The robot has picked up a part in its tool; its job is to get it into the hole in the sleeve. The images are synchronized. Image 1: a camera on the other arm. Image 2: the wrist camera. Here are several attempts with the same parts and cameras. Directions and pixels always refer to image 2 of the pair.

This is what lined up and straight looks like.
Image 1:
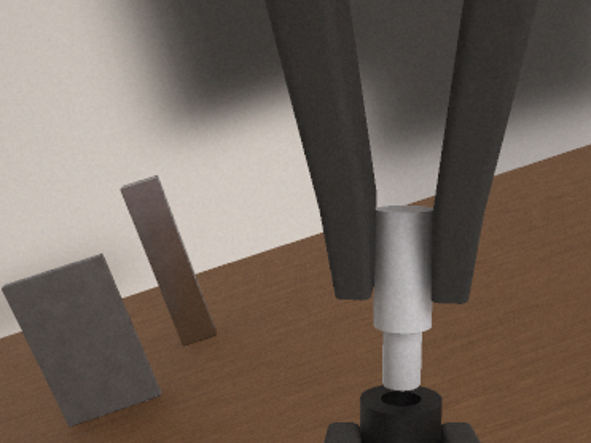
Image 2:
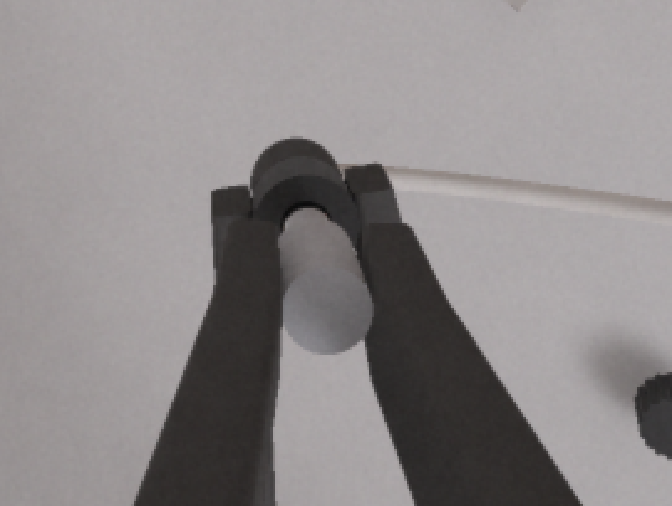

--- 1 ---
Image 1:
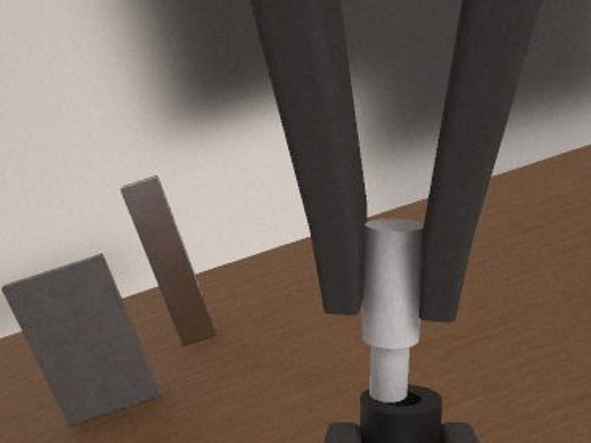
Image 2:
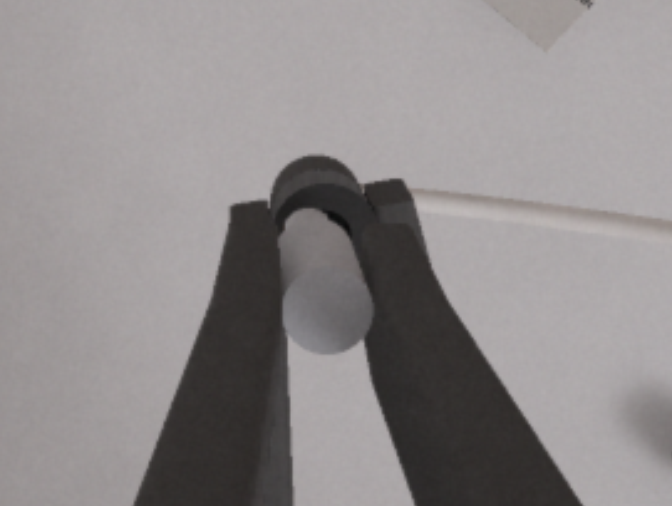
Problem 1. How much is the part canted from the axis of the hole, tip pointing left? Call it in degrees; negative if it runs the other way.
2
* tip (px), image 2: (307, 231)
